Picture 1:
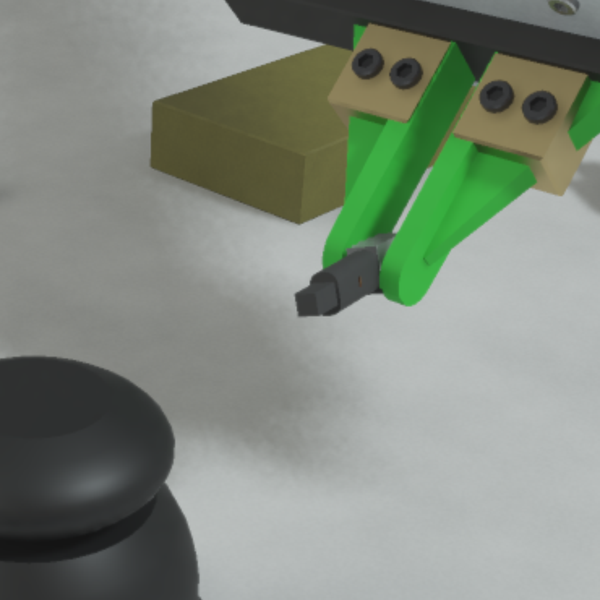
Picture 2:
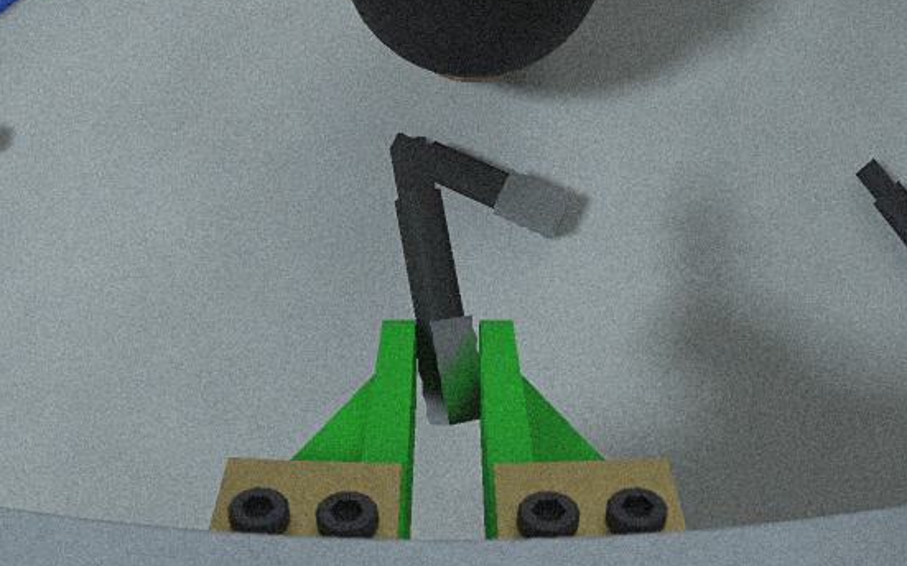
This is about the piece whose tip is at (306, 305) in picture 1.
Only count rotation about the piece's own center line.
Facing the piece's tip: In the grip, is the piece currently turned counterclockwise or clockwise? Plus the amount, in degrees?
counterclockwise, 19 degrees
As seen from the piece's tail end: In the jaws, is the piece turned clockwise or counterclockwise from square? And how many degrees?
clockwise, 19 degrees
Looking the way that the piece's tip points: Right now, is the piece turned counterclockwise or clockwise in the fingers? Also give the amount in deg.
clockwise, 19 degrees
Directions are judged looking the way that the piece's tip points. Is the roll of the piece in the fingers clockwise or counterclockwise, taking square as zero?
clockwise
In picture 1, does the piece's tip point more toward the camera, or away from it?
toward
